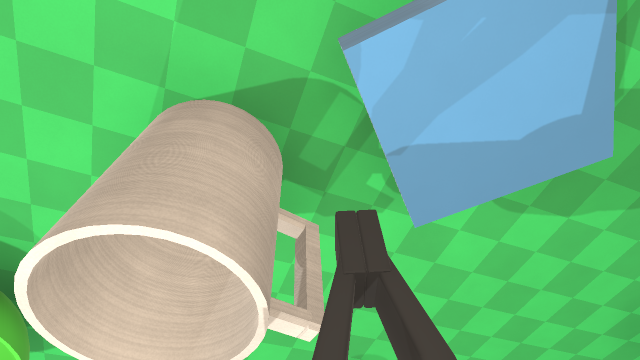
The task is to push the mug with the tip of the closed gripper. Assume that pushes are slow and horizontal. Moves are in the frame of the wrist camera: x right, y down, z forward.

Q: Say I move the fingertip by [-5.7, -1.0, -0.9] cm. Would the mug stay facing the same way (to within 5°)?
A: No.

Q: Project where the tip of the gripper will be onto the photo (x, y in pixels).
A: [217, 208]

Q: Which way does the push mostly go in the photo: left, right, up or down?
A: left

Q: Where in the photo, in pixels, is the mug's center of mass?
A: [206, 216]

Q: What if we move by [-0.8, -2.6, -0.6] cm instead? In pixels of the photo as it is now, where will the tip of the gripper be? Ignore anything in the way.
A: [336, 168]

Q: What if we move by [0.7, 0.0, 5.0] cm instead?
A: [358, 217]
